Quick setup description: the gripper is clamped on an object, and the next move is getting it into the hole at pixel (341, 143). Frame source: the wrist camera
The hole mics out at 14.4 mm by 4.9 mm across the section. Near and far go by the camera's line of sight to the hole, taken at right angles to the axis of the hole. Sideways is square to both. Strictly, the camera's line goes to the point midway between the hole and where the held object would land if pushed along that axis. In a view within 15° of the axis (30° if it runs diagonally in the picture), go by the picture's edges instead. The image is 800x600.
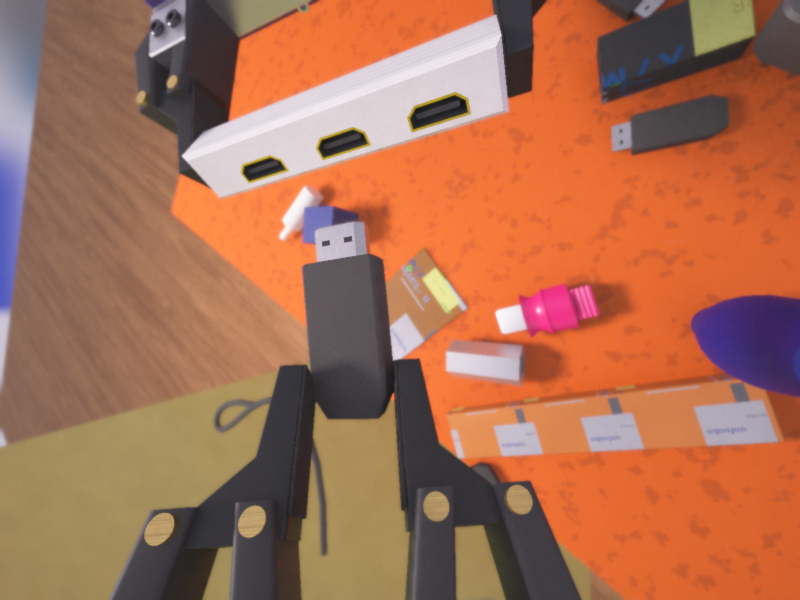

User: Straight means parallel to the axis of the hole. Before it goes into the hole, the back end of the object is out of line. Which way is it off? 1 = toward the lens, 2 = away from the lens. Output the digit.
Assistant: 2

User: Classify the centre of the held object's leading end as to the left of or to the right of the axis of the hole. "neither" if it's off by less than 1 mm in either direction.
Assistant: Right

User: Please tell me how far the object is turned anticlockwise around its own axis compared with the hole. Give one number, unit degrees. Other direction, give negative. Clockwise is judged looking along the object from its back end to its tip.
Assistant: -3

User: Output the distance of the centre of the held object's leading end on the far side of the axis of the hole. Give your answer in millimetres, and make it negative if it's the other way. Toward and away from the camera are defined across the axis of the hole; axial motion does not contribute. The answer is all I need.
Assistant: +7

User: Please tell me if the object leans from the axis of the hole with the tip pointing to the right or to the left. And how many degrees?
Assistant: 23° left

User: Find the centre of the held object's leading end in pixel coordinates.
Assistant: (339, 226)

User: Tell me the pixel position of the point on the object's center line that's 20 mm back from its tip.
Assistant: (346, 303)

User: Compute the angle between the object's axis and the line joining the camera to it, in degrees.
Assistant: 73

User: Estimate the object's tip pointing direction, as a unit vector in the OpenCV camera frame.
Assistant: [-0.10, -0.99, 0.06]

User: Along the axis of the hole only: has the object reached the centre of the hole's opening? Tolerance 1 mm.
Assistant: No

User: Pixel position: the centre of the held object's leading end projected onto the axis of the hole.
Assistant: (321, 194)

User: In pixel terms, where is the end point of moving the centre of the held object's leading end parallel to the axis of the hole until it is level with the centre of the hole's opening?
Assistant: (355, 174)

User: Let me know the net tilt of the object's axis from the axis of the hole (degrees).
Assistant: 35
